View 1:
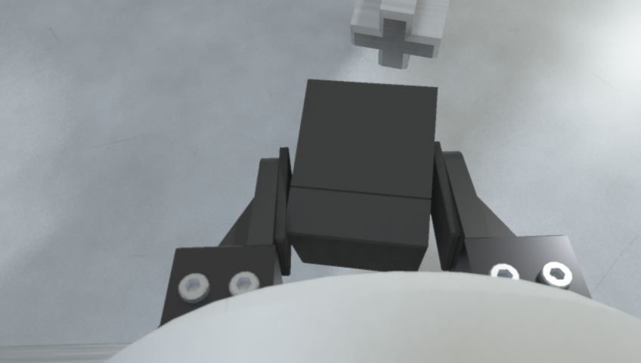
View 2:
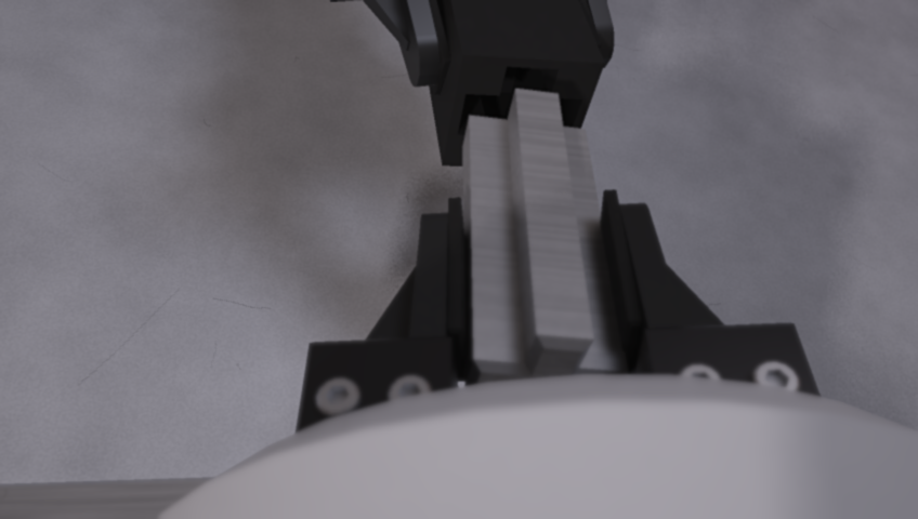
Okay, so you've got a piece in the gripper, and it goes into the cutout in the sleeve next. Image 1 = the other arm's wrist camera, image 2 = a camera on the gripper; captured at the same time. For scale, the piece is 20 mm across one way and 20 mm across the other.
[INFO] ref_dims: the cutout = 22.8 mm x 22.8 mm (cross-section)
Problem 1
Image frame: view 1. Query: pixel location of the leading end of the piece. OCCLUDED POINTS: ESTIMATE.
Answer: (393, 45)
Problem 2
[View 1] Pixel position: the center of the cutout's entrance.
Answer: (371, 113)
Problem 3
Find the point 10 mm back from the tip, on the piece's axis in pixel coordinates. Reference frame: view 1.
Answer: (402, 9)
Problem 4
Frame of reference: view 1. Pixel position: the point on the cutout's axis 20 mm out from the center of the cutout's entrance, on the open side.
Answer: (379, 40)
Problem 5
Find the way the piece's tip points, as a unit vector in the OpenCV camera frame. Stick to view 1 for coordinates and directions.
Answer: [-0.25, 0.91, -0.32]
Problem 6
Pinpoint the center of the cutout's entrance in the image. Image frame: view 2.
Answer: (519, 117)
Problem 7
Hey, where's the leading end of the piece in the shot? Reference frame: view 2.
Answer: (523, 134)
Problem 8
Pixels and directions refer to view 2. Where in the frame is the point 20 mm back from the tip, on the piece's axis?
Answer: (530, 217)
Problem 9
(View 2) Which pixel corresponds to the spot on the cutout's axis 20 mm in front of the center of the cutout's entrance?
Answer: (539, 190)
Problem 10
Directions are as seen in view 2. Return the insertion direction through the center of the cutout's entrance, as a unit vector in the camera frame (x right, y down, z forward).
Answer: [-0.13, -0.77, 0.63]
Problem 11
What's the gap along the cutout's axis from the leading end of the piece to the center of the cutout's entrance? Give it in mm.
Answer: 13.6 mm
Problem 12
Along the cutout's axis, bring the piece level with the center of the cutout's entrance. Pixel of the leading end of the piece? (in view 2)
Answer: (509, 85)
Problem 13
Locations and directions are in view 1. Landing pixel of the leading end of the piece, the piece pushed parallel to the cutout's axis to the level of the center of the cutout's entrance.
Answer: (388, 98)
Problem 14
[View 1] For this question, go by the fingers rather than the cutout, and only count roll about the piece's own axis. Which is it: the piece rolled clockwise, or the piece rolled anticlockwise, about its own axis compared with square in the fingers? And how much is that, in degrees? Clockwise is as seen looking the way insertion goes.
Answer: 13° clockwise
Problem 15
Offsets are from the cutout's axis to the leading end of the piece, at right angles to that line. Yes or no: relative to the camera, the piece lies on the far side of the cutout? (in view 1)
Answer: No
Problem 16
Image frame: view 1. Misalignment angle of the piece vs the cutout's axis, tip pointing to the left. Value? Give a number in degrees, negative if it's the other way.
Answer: 7
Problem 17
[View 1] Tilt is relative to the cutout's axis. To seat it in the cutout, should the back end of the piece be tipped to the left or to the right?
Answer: left
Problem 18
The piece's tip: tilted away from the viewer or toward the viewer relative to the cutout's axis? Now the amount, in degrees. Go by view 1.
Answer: 0°
